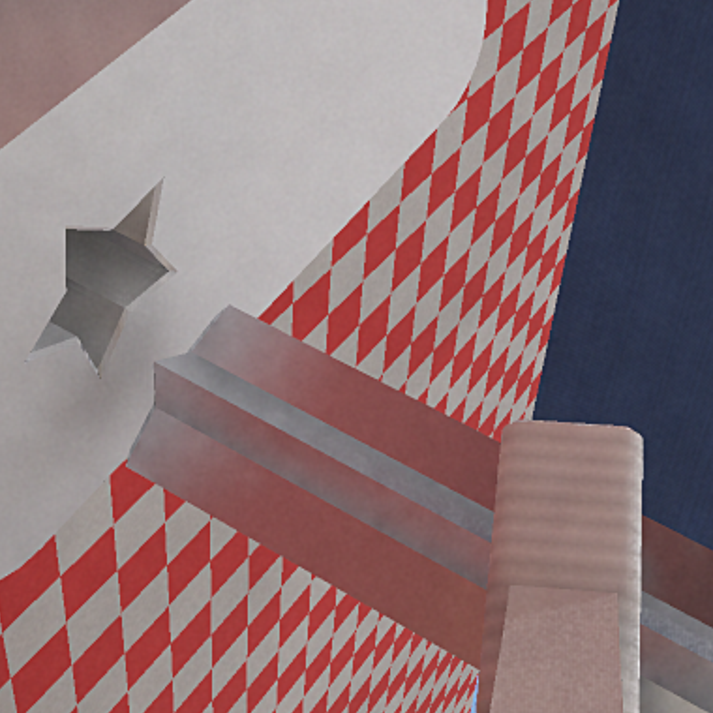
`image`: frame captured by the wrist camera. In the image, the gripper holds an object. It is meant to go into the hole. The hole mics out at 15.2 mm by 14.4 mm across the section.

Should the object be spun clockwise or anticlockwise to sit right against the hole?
clockwise

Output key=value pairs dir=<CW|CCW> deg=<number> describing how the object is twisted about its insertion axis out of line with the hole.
dir=CCW deg=5

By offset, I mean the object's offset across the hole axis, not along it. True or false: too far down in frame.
True

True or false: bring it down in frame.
False

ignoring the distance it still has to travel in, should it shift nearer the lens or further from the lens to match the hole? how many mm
nearer the lens, 8 mm

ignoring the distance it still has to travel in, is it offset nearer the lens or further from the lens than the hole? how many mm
further from the lens, 8 mm
